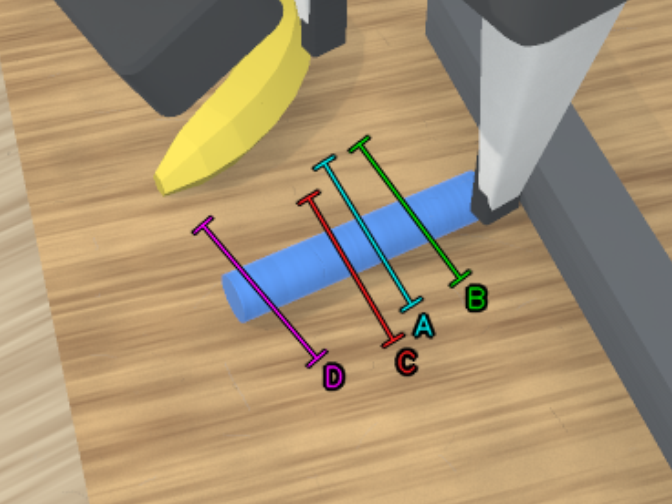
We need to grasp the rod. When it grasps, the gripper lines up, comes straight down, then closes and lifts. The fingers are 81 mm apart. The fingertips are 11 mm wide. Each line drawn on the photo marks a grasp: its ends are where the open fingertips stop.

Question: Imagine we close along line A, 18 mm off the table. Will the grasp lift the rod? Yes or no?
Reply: No
